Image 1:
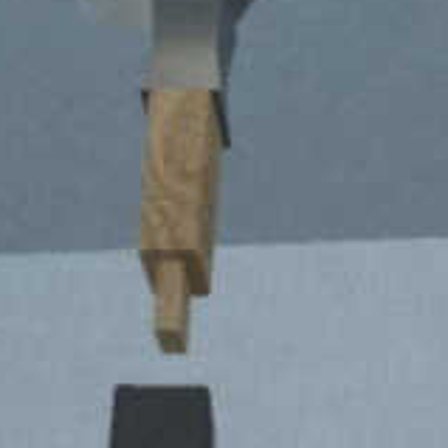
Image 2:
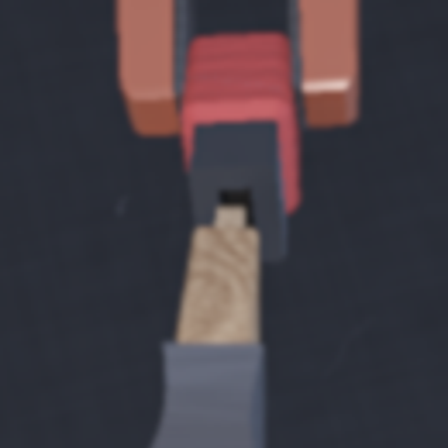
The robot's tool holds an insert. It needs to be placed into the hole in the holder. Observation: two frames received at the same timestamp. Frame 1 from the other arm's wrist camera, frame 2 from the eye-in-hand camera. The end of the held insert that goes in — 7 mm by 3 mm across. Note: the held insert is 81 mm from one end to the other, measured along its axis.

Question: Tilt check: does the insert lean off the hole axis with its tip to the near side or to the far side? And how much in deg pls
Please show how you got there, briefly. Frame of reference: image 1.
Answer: Tip at [170, 342]
30 mm back along its center line: [186, 122]
If it were straight, that would be at [185, 133]
The difference has a component of 12.2 px to the near side
At about 4.89 px/mm, that's 12.2 / 4.89 = 2.5 mm
Its back end leans asin(2.5 / 30) = 5° that way, so its tip points to the far side
Answer: 5° to the far side

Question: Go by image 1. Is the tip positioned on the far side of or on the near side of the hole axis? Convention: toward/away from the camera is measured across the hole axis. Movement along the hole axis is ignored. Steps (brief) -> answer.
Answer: Image 1: tip at [170, 342], hole at [166, 413]
Image 2: tip at [231, 232], hole at [237, 215]
Let g be the gap along the axis, d the offset away from image 1's camera, and s the offset to the right in image 1
s ≈ -0.2 mm
In image 1 it looks 8.1 mm out along the axis: 0.9 g - 0.44 d = 8.1
In image 2 it looks 1.9 mm out along the axis: 0.6 g + 0.77 d + 0.19 s = 1.9
Solving: g = 7.4 mm, d = -3.3 mm
Answer: Near side
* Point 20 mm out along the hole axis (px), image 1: [177, 264]
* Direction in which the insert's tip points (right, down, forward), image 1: [-0.02, 0.89, -0.46]
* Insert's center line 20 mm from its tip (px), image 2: [221, 335]
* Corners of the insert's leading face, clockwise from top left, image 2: [217, 206], [244, 206], [245, 257], [219, 257]
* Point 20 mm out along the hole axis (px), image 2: [231, 324]
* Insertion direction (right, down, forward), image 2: [-0.02, -0.60, 0.80]
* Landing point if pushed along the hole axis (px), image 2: [233, 194]
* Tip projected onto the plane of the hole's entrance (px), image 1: [165, 401]
